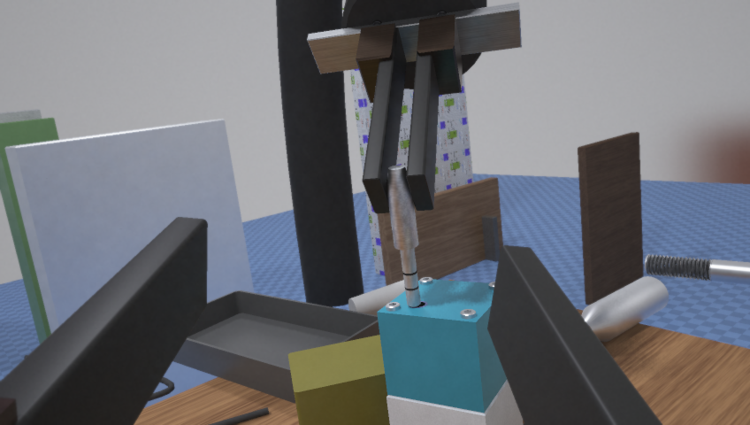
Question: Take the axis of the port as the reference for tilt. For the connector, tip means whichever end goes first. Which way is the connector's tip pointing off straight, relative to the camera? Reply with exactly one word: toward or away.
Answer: away

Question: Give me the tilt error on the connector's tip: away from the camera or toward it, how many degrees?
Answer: Away from the camera, 8°

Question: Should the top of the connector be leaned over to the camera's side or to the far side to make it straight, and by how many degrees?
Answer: To the far side, 8 degrees.

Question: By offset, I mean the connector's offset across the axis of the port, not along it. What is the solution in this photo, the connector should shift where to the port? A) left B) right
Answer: B

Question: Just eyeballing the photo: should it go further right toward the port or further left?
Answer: It should go further right.

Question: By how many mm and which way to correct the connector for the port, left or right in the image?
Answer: 2 mm right
